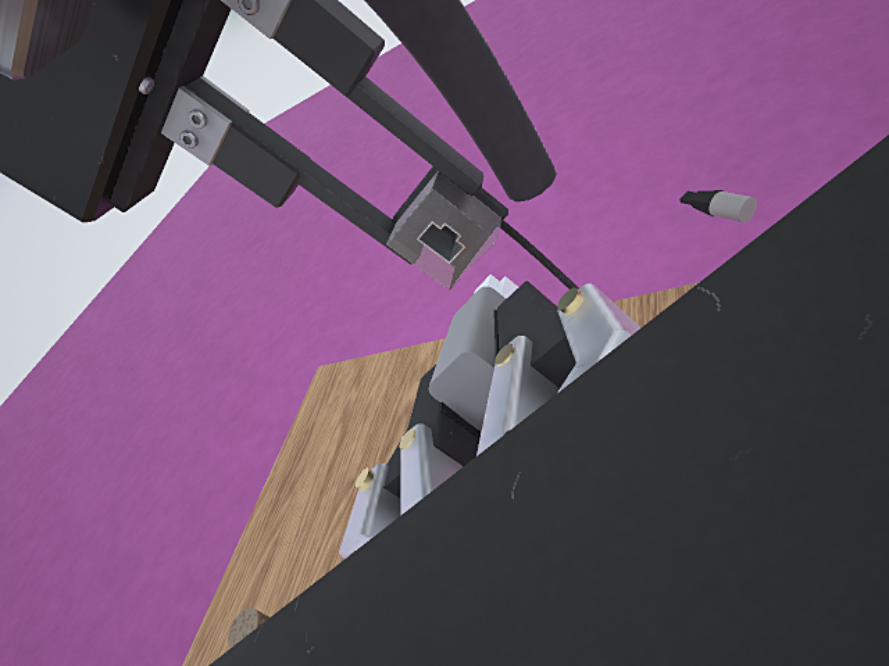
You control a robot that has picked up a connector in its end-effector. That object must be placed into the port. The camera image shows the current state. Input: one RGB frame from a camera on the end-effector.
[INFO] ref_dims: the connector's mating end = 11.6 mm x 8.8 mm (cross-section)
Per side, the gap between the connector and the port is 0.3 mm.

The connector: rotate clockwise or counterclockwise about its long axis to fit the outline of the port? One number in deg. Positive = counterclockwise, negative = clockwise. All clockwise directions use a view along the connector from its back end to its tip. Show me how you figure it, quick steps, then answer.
Across its tip, its midline runs from [483, 281] to [515, 307]
Matched to the port, that would run from [483, 281] to [514, 307]
So it's rolled about 1° counterclockwise
Answer: -1

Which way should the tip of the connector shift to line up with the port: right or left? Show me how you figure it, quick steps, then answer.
Tip at [499, 294], port at [441, 242]
Gap along the axis ≈ 25.8 mm
Pushed straight in, it lands at [504, 248]
Its miss has a component of 63.0 px right
Scale that way ≈ 3.18 px/mm
Offset = 63.0 / 3.18 = 19.8 mm
Answer: left

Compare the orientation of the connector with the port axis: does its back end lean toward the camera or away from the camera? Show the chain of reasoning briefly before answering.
If it were straight, the connector would be seen about 34° from end-on
It's seen about 27° from end-on
Its back end leans 34 - 27 = 7° toward the camera, so its tip points away from the camera
Answer: toward

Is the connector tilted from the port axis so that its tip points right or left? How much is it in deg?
right, 4°
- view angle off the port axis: 30°
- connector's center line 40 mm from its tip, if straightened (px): [487, 397]
